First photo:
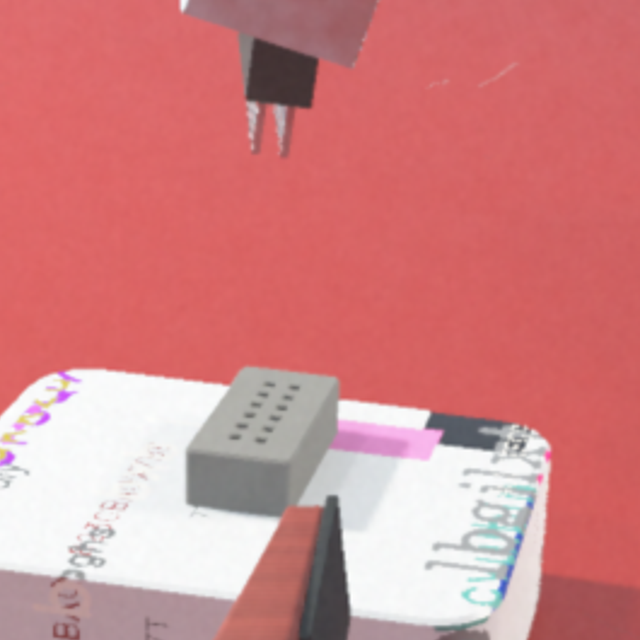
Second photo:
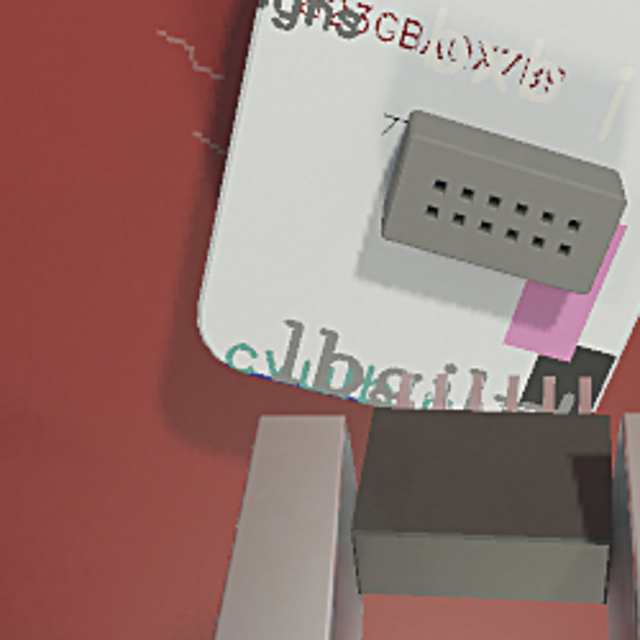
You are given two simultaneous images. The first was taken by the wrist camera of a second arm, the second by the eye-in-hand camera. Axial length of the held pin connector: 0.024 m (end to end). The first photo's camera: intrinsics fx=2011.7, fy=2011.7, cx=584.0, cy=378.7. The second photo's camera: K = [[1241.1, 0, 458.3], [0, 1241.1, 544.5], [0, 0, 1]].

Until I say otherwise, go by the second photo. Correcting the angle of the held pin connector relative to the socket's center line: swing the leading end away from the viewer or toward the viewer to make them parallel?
Away

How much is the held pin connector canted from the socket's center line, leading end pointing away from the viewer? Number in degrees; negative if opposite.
-6

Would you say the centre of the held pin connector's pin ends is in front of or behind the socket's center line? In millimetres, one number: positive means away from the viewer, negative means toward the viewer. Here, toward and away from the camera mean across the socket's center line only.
-0.8

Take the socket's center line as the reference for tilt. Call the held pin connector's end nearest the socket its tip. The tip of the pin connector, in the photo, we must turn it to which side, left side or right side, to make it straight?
left

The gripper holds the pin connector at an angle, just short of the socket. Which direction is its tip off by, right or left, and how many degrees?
Right, 5 degrees

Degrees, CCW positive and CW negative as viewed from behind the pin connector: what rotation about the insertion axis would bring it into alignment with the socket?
-18°

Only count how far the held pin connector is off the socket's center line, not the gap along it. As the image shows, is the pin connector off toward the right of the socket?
No

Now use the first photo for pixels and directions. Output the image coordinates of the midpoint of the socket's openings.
[265, 411]

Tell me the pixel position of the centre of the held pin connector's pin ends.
[265, 127]

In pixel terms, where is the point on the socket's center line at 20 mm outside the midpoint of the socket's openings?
[268, 273]

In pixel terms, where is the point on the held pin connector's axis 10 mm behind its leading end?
[276, 52]

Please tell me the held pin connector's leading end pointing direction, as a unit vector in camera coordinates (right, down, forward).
[-0.20, 0.87, 0.45]

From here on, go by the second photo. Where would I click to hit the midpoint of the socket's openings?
[503, 219]

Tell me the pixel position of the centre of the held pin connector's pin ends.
[496, 393]

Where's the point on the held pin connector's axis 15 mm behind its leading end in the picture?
[487, 497]

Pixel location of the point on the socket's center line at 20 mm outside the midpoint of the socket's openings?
[509, 298]

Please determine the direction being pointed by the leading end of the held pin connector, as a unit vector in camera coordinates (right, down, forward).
[0.08, -0.72, 0.69]

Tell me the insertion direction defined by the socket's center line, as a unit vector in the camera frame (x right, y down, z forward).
[-0.01, -0.64, 0.77]

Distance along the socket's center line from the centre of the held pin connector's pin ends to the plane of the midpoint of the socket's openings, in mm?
40.5 mm

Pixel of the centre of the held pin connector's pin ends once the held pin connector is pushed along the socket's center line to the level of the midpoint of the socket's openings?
[486, 214]

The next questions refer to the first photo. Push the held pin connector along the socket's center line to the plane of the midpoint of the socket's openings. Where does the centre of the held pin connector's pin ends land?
[261, 417]

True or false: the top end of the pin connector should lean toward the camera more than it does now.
False

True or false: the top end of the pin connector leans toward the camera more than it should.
True
